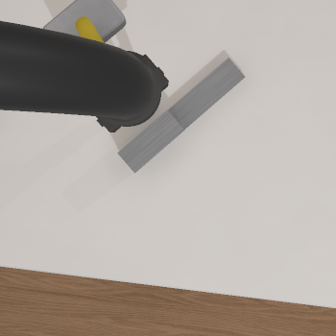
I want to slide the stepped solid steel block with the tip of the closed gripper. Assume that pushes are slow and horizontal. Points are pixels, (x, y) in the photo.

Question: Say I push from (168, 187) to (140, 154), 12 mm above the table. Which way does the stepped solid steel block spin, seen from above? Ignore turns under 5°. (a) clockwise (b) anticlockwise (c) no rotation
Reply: a
